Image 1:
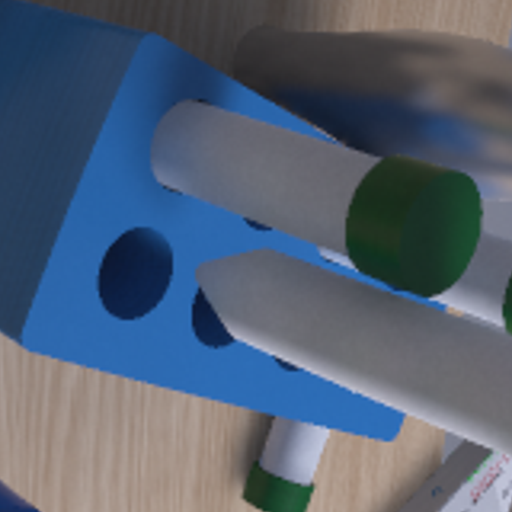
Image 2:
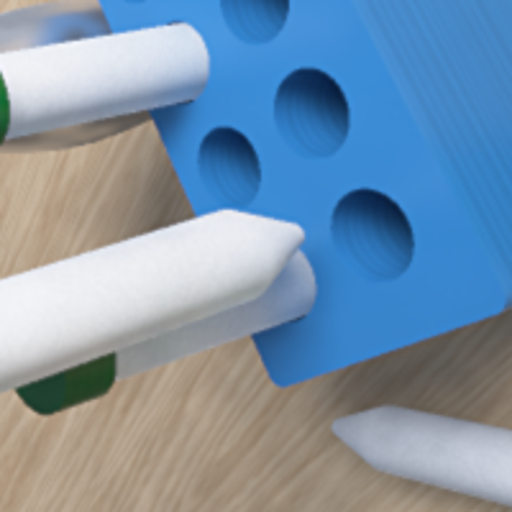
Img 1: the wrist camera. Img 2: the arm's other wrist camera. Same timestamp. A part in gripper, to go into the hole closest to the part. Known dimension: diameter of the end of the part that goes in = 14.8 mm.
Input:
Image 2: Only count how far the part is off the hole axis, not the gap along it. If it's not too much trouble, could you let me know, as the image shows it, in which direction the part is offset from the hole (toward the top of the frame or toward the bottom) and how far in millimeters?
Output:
Toward the top of the frame, 3.8 mm
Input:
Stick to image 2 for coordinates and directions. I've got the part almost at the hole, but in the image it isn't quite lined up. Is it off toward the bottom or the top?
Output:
top
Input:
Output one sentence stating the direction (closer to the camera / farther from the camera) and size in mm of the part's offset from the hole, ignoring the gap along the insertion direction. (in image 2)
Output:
The part is 5.0 mm farther from the camera.
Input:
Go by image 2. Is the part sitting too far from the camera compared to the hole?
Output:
Yes
